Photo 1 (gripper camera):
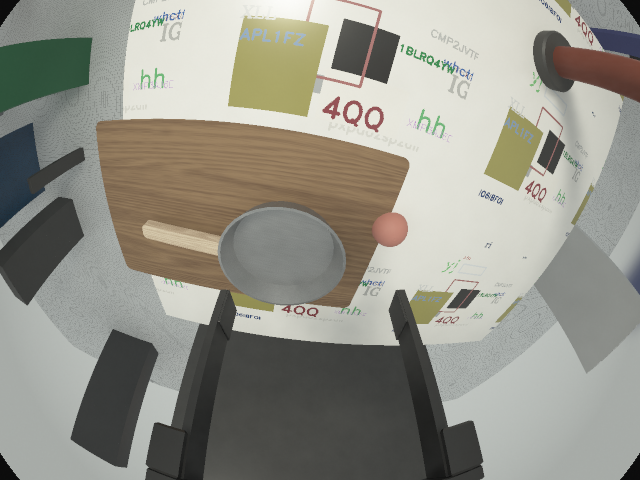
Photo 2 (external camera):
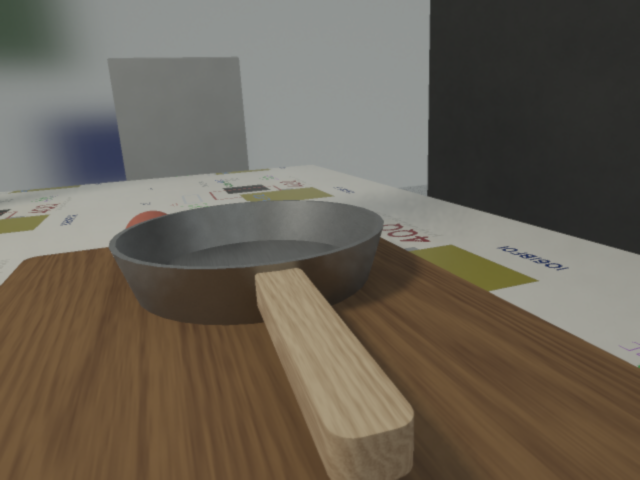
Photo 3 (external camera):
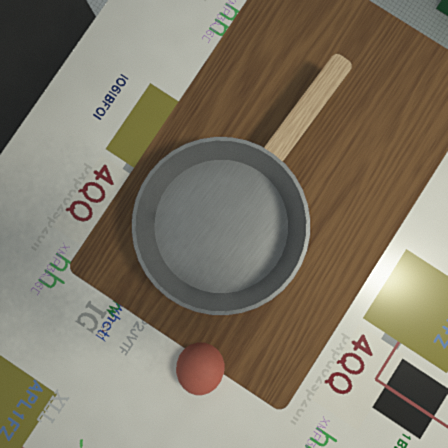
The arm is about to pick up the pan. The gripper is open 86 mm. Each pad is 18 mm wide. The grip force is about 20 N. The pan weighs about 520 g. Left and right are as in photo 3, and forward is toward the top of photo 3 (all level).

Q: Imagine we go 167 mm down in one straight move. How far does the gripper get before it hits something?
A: All the way
